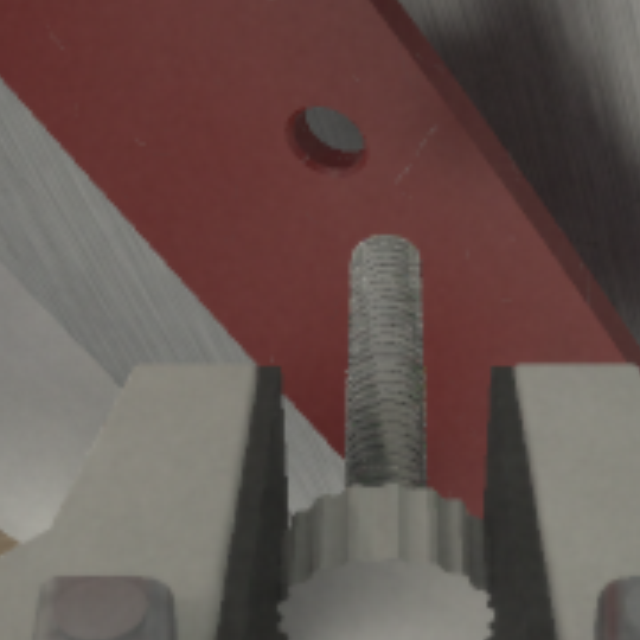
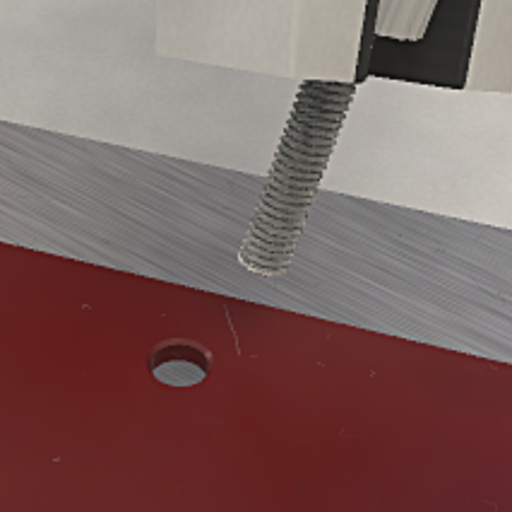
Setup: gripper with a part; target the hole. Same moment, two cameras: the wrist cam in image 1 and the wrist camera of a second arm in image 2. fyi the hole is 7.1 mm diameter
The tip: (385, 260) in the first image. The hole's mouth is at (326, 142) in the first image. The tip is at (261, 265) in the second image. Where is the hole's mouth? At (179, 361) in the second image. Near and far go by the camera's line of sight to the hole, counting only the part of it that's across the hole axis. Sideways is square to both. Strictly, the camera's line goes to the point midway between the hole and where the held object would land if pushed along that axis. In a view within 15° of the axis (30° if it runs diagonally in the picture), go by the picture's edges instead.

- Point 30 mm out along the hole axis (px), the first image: (176, 378)
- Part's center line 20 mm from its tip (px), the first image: (385, 442)
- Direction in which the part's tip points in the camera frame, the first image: [0.00, -0.76, 0.65]
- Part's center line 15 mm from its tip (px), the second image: (306, 144)
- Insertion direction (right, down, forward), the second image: [-0.02, 0.70, 0.71]
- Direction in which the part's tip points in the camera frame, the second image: [-0.28, 0.82, 0.49]
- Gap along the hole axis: 11.3 mm
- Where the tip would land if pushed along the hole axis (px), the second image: (253, 336)
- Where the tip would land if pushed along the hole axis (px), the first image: (430, 177)
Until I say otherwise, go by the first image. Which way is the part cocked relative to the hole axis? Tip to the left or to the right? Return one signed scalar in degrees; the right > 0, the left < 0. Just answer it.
-17
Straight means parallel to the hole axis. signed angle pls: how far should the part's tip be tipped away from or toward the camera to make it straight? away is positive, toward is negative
-11°
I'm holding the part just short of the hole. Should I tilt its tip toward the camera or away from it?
Toward the camera.
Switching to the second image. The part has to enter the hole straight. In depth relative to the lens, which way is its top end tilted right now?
Away from the lens
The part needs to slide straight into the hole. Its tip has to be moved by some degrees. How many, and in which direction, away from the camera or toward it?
16 degrees, away from the camera.
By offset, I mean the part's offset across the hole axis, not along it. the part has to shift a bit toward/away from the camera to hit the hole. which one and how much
toward, 5.4 mm
